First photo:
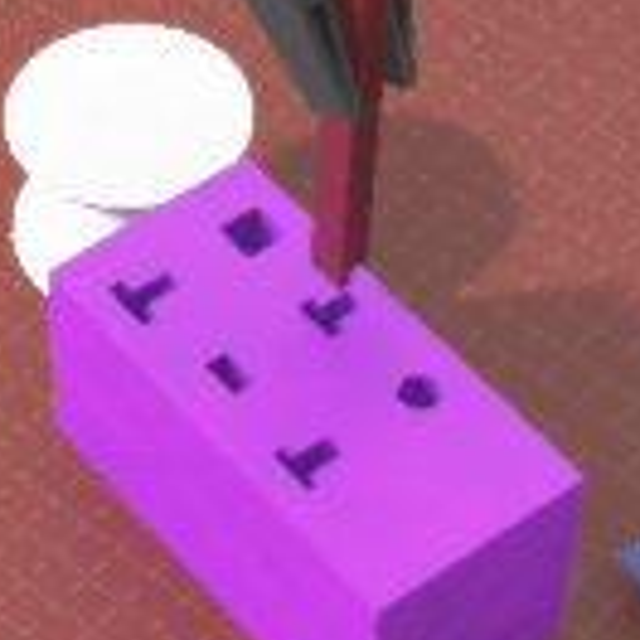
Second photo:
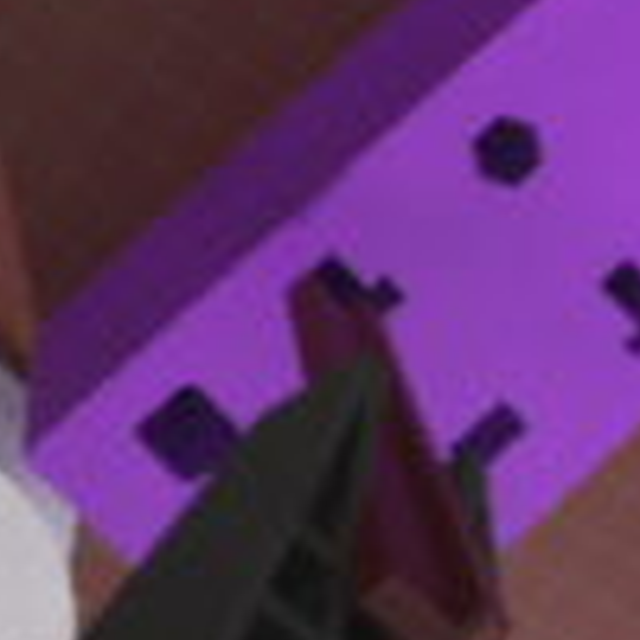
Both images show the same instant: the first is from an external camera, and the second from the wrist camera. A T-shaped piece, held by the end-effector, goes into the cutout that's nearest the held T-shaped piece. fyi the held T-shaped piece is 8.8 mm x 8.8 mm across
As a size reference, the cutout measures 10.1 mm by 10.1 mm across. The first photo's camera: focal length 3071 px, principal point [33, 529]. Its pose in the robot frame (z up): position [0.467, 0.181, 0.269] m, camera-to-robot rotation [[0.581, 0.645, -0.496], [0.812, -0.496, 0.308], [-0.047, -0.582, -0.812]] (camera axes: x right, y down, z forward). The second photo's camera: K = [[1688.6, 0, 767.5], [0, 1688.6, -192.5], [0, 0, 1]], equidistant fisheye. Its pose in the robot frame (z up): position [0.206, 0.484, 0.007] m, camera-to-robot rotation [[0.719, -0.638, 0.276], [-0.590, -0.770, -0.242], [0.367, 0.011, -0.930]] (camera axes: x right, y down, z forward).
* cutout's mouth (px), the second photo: [346, 295]
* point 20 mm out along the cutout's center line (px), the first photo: [337, 240]
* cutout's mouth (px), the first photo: [334, 310]

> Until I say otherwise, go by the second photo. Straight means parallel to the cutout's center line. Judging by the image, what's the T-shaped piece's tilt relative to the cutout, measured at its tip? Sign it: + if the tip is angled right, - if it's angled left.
2°

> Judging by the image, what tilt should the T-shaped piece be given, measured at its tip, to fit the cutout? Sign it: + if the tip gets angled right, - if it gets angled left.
-2°
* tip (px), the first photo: [342, 269]

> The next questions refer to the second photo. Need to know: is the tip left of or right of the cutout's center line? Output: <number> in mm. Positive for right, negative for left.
-3.0
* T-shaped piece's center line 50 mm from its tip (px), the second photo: [371, 475]
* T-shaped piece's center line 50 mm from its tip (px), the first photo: [358, 73]

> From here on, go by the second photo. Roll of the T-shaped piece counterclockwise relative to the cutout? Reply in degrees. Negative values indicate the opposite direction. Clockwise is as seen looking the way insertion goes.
0

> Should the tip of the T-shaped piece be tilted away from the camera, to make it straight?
No

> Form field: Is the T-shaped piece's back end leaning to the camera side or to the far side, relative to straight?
The back end leans 2° to the camera side.
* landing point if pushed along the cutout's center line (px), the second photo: [314, 286]
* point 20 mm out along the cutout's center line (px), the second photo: [372, 350]
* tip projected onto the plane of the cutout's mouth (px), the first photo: [341, 295]

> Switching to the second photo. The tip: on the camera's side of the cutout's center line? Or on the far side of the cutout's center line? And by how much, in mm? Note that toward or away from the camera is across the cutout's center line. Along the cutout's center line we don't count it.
camera's side, 2.4 mm

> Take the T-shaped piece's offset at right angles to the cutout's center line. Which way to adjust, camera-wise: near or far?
Far.
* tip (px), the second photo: [322, 306]
